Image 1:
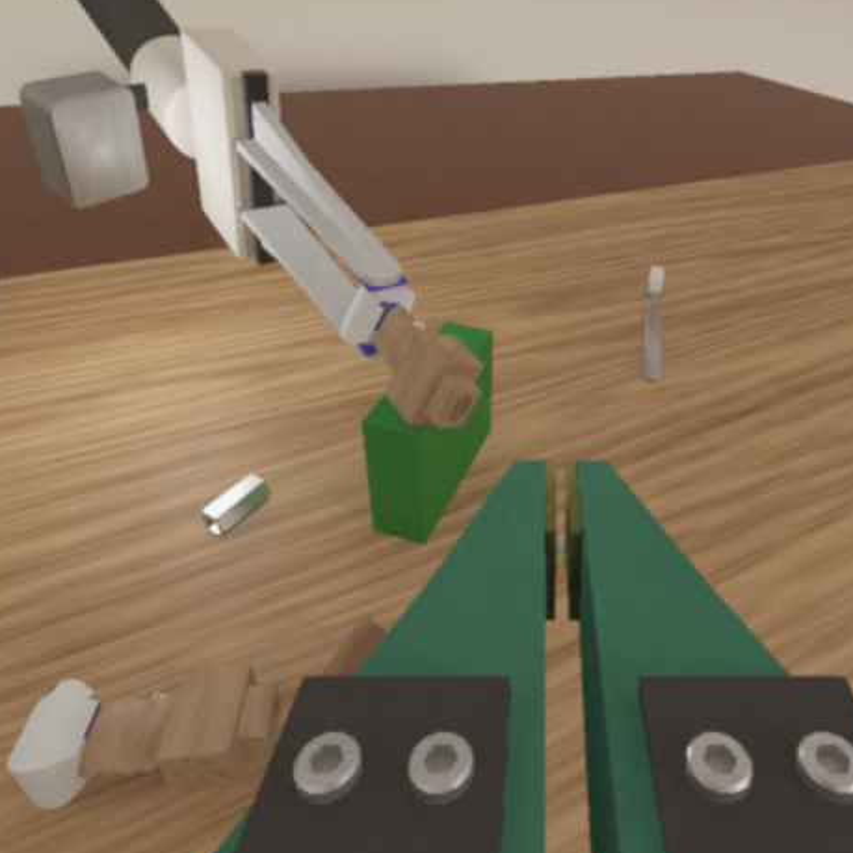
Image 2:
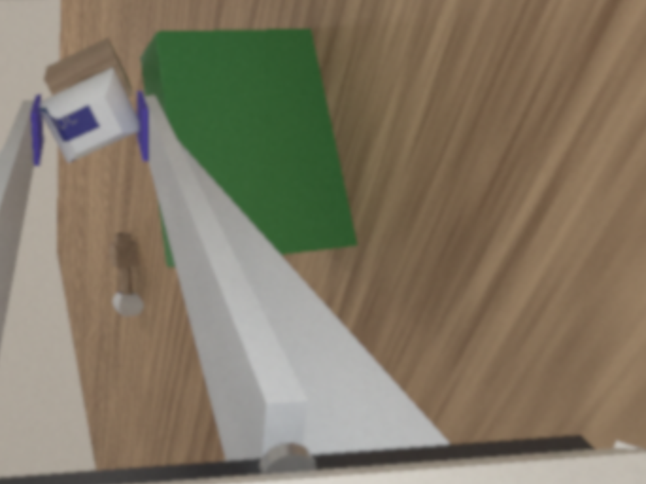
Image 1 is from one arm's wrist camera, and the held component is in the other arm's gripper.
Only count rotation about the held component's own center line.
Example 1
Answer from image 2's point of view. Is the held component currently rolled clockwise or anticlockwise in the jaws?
anticlockwise
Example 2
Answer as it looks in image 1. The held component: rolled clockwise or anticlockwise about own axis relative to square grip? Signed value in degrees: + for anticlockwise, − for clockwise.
-24
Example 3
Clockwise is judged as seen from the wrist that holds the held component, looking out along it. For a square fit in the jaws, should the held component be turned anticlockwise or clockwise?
clockwise
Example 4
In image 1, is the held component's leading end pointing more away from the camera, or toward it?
toward
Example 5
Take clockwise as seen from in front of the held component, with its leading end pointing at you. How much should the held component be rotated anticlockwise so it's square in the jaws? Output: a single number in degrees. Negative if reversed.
24
